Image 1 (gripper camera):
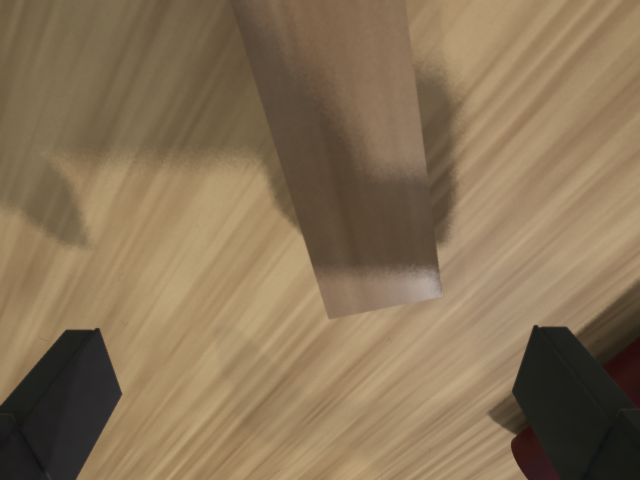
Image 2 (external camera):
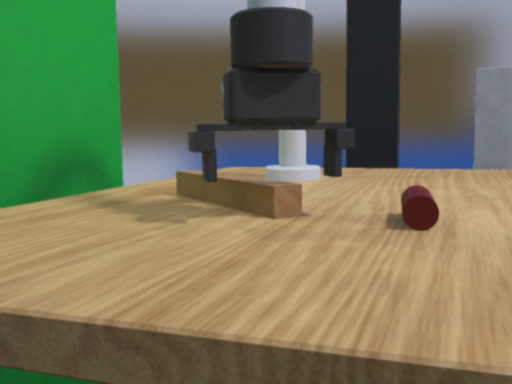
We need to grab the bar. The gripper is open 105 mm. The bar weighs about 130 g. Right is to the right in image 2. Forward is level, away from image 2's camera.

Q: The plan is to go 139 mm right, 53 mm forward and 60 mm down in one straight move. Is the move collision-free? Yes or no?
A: No
